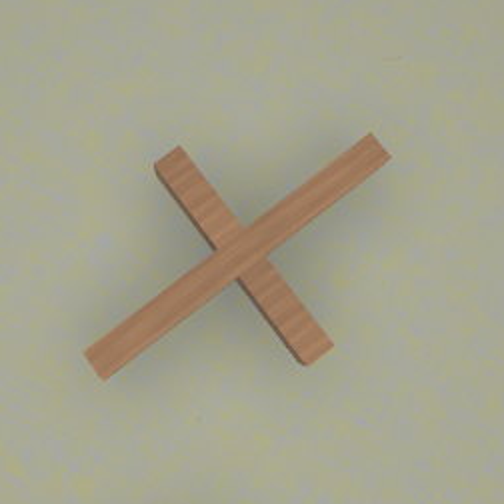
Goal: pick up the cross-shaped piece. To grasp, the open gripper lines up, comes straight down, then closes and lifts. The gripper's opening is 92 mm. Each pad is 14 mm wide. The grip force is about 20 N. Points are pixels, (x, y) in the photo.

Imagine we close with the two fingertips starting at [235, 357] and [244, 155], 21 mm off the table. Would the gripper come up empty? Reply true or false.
false
